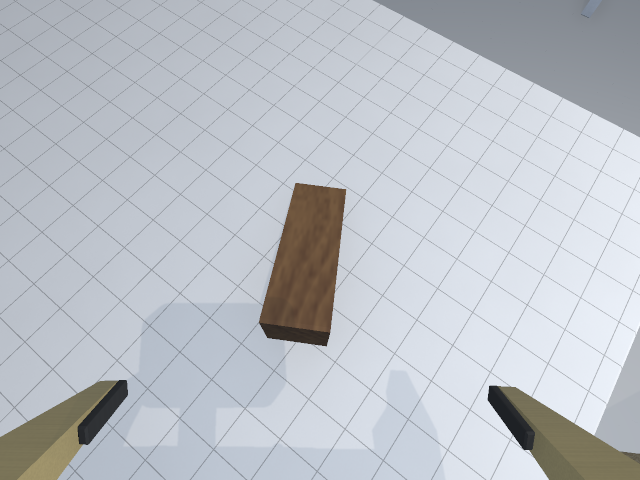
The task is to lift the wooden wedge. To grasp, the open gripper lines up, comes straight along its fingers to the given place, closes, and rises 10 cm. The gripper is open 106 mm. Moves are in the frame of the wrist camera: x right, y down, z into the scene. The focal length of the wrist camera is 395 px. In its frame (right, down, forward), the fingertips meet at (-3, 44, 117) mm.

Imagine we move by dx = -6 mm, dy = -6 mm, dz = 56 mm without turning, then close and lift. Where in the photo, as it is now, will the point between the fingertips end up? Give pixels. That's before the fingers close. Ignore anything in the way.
(298, 327)

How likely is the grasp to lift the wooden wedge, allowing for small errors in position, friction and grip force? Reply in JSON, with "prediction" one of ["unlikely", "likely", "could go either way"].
{"prediction": "could go either way"}

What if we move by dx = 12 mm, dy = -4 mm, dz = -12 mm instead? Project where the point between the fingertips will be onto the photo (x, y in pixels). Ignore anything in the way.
(352, 390)

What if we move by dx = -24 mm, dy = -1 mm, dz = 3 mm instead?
(231, 383)

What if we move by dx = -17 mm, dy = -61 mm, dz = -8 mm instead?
(246, 179)

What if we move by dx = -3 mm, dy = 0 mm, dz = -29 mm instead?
(293, 439)

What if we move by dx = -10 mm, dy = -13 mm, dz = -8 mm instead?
(273, 354)

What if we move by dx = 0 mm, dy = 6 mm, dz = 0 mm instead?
(309, 411)

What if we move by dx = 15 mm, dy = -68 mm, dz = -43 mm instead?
(385, 109)

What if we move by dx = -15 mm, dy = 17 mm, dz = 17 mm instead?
(266, 422)
